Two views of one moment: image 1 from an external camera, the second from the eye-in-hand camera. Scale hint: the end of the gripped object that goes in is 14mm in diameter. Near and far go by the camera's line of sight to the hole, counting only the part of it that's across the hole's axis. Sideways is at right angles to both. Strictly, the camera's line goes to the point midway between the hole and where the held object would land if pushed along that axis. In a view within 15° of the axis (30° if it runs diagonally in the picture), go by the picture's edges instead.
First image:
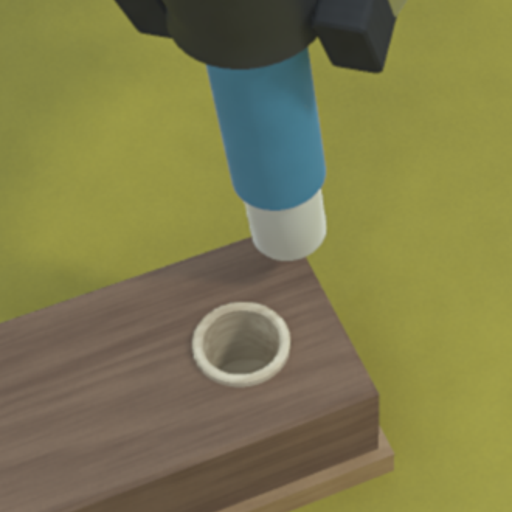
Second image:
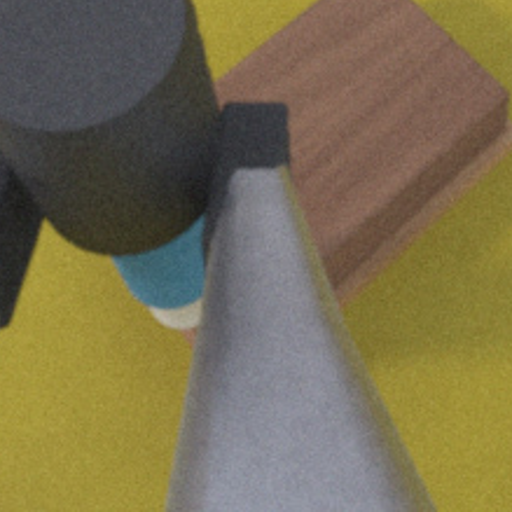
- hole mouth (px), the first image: x=241, y=340
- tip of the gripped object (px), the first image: x=289, y=232
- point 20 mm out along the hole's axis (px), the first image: x=233, y=275
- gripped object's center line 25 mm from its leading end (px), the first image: x=273, y=143
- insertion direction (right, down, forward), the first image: [-0.01, 0.58, 0.82]
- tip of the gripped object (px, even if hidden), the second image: x=186, y=286
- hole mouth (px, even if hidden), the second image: x=219, y=185
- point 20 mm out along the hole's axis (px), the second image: x=200, y=146
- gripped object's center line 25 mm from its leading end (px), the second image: x=165, y=238
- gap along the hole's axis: 8.1 mm
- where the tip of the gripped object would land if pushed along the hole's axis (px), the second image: x=195, y=299
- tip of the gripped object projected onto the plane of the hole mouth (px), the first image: x=291, y=258

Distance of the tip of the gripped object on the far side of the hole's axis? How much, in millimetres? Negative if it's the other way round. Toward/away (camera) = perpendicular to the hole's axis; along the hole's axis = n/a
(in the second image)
-15.3

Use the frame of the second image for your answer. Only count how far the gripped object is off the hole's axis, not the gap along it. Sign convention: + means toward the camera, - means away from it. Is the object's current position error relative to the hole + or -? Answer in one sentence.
The error is +.

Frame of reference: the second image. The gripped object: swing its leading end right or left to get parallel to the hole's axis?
right

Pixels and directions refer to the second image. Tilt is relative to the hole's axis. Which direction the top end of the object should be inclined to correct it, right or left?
It should be inclined to the left.
